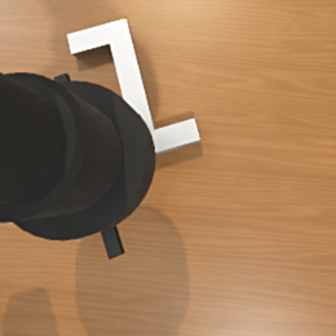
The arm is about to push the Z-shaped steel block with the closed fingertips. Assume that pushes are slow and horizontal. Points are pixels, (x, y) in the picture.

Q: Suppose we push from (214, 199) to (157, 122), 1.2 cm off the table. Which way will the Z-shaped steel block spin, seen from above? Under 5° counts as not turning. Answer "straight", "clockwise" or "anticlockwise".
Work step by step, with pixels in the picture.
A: In the picture, it goes mostly up.
The center of mass is at (133, 87).
The push's line passes through the center of mass.
Pushing up, through the center of mass, slides it with almost no turn.
Answer: straight
